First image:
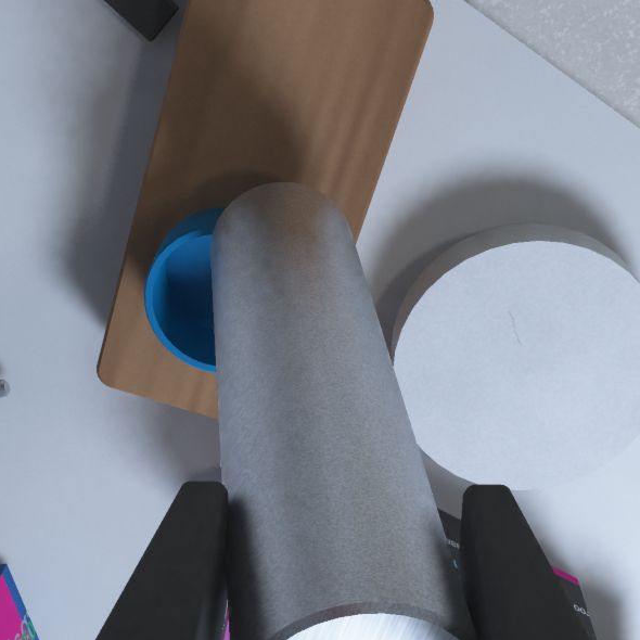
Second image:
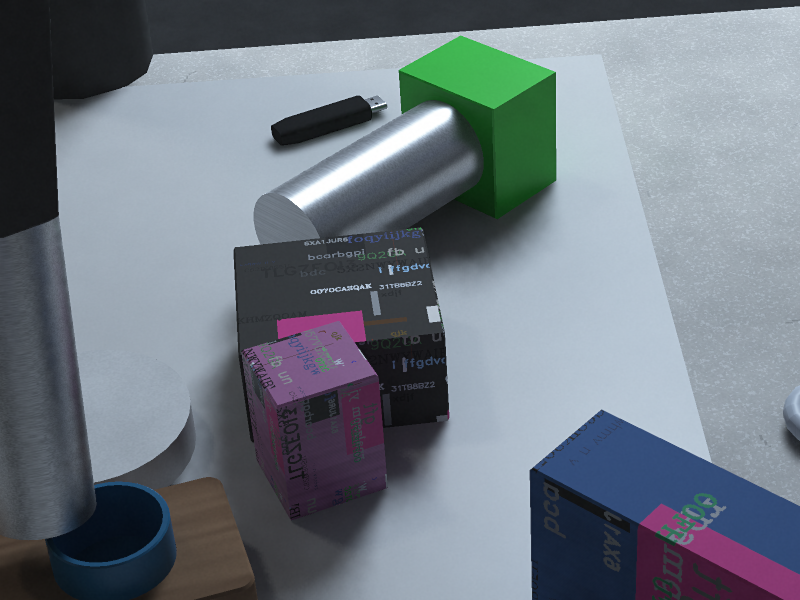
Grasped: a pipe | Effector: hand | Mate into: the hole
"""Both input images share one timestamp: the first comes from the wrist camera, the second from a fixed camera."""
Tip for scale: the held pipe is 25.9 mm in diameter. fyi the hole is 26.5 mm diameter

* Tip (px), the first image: (282, 249)
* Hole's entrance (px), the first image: (222, 302)
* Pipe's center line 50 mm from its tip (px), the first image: (308, 396)
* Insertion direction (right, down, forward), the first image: [0.02, -0.45, 0.89]
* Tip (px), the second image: (41, 509)
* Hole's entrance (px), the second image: (107, 522)
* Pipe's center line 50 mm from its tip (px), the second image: (14, 322)
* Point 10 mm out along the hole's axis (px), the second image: (100, 491)
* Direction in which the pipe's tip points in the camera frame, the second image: [0.03, 0.90, 0.44]
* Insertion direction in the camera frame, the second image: [0.06, 0.81, 0.59]
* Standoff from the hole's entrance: 0.24 cm
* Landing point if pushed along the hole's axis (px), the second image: (43, 516)
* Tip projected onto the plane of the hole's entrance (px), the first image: (282, 245)

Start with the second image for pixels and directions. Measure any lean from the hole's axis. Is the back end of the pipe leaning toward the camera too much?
No

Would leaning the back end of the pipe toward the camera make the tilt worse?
No

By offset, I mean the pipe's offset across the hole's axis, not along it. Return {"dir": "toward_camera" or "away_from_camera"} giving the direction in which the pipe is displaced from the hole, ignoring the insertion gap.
{"dir": "away_from_camera"}

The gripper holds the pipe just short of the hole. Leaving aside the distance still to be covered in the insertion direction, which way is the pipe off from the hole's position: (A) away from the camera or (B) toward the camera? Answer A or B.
A

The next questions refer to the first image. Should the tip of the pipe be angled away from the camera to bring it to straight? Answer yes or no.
yes

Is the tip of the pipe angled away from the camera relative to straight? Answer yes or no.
no
